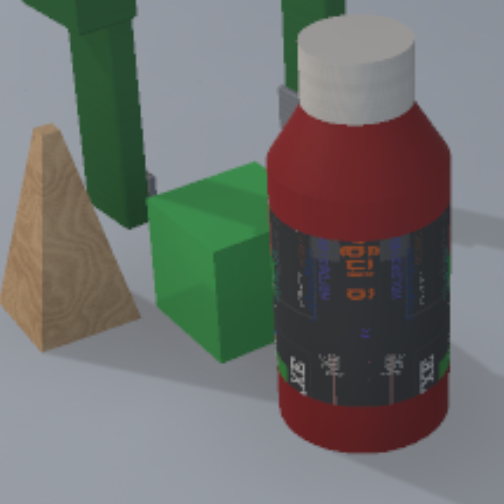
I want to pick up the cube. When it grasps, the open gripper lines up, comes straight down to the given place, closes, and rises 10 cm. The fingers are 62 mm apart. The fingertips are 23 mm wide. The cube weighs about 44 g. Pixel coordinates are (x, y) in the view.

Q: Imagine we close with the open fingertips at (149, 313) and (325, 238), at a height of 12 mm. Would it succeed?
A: Yes
